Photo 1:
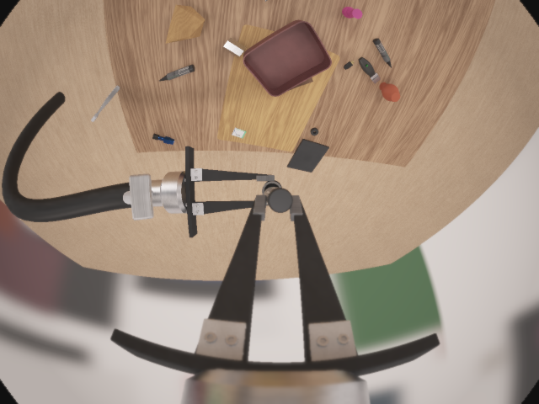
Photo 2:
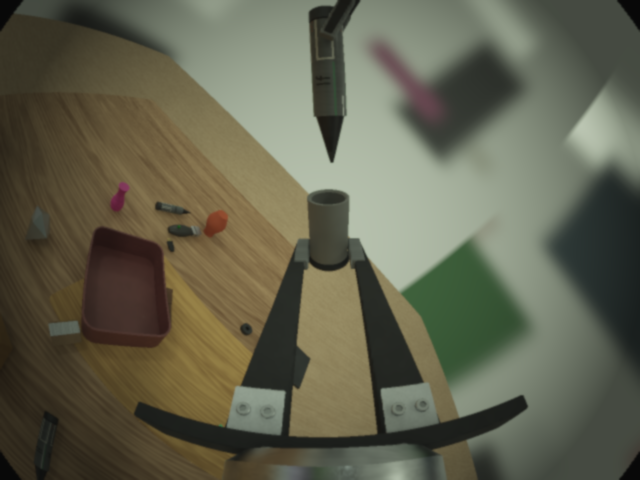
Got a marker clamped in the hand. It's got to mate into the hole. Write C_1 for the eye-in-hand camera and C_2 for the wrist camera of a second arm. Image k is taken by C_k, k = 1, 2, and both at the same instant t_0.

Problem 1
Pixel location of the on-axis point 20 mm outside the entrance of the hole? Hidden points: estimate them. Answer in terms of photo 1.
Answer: (271,192)

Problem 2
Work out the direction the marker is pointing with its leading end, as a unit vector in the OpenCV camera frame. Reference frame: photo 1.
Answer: [-0.07, -0.09, 0.99]

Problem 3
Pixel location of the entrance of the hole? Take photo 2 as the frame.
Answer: (328,196)

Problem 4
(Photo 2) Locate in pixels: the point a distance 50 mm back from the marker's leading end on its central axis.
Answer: (328,69)

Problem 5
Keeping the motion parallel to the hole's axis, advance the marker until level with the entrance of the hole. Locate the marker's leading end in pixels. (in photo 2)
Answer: (332,197)

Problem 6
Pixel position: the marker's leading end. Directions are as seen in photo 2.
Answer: (331,162)

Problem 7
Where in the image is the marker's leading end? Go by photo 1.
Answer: (270,194)

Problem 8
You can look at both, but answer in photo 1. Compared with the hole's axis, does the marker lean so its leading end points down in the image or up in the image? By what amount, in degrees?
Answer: Down, 1°

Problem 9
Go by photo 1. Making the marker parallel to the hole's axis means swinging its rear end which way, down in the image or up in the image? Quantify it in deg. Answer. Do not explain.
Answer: Down, 1°

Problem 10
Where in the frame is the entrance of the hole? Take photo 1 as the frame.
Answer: (272,191)

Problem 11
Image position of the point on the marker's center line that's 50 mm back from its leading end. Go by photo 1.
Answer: (275,197)

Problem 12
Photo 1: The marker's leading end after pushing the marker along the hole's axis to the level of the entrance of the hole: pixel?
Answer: (271,193)

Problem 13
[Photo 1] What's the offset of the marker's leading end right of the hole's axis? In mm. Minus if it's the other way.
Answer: -1.2

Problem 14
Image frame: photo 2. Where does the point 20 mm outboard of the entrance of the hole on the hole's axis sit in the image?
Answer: (327,162)

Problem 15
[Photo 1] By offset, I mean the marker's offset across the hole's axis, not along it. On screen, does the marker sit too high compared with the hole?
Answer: No

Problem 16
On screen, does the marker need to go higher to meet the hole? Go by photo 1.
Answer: Yes

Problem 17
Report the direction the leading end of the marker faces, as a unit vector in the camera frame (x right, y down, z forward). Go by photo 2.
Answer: [0.04, 0.89, 0.46]

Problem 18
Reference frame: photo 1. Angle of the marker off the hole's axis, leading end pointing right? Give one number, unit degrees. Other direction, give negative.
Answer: -6
